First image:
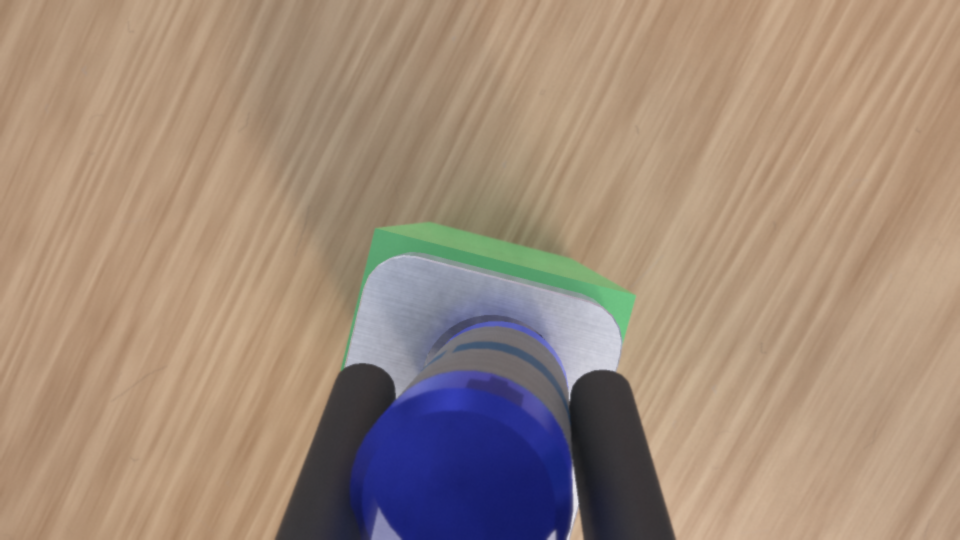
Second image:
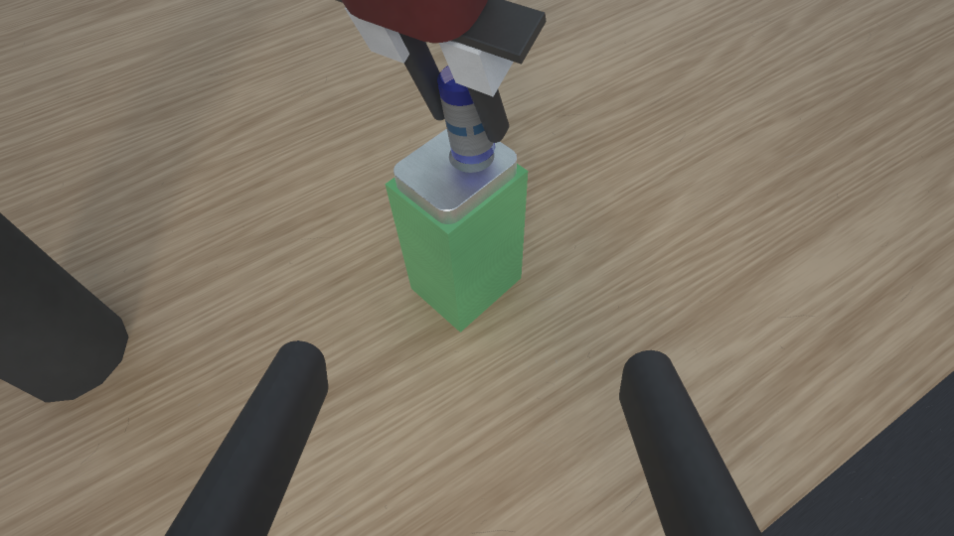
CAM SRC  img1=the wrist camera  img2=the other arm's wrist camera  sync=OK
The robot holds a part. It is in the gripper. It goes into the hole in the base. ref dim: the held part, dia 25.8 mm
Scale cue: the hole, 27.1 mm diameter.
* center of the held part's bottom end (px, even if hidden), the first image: (498,387)
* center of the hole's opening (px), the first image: (491,384)
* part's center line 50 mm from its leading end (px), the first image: (460,497)
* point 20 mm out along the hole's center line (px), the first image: (490,414)
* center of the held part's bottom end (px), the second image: (473,151)
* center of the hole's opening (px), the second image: (471,155)
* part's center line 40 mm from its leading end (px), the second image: (464,93)
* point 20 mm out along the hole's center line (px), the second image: (470,130)
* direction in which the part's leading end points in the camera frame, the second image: [0.12, 0.59, 0.80]
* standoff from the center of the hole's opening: 4 mm
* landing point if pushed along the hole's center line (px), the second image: (473,156)
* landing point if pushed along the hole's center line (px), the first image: (498,382)

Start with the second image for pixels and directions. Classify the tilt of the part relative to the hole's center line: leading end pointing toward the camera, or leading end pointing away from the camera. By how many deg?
toward, 3°

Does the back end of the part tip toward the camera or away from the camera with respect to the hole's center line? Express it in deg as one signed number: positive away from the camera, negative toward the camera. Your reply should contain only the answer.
3

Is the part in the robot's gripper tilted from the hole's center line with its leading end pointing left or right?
right

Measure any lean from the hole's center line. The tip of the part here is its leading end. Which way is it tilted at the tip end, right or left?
right

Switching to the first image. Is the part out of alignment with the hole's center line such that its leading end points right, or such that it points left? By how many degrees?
right, 5°

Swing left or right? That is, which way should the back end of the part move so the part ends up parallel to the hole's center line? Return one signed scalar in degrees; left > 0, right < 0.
-5
